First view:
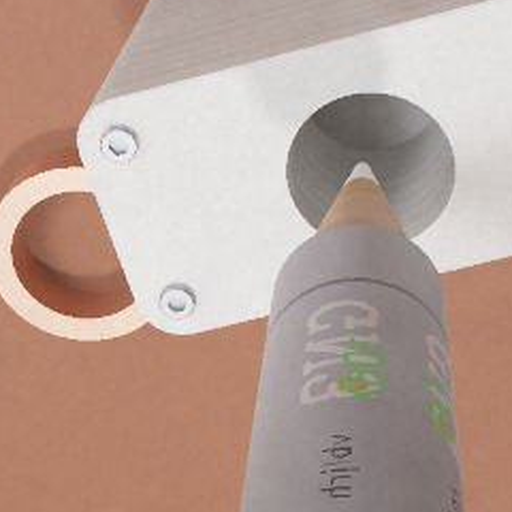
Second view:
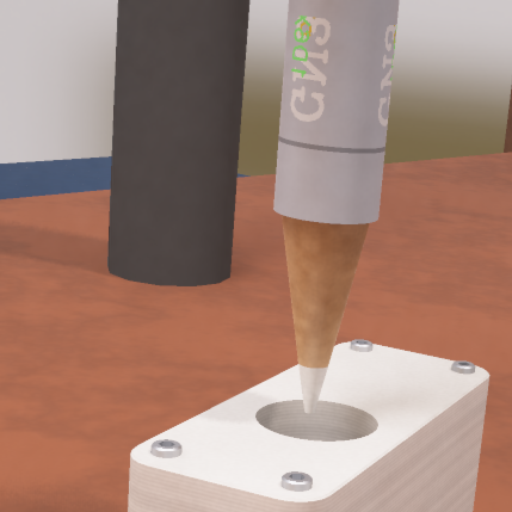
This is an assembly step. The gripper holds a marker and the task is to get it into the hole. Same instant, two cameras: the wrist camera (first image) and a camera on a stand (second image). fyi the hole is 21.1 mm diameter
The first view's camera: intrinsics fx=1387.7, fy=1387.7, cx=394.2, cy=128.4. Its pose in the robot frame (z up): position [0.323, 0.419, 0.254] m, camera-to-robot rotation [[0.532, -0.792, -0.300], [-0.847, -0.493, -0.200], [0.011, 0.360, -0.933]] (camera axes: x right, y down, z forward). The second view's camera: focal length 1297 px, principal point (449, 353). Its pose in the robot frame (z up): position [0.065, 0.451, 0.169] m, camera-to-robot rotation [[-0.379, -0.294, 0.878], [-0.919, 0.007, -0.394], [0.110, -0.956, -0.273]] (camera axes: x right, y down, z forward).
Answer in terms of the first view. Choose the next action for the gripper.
It's lined up and straight, so slide it straight in.
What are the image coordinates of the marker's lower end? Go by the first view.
(362, 169)
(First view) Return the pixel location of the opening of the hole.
(370, 172)
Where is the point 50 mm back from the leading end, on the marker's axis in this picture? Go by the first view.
(356, 385)
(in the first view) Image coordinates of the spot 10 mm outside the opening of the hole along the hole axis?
(370, 205)
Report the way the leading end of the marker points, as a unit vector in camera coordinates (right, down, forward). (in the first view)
[-0.01, -0.36, 0.93]
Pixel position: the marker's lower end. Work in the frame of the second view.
(309, 411)
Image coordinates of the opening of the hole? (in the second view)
(317, 419)
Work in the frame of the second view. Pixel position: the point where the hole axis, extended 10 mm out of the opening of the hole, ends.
(322, 364)
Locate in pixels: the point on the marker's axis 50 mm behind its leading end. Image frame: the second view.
(334, 118)
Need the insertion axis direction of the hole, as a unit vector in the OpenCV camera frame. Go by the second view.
[-0.11, 0.96, 0.27]
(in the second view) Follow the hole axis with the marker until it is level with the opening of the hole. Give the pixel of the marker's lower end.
(308, 419)
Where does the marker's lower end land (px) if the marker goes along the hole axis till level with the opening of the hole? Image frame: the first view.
(362, 164)
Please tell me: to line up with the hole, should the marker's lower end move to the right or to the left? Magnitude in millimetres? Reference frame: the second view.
right, 1.4 mm
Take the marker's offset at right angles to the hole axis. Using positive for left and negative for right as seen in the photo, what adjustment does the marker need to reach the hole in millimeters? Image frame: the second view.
-1.4 mm
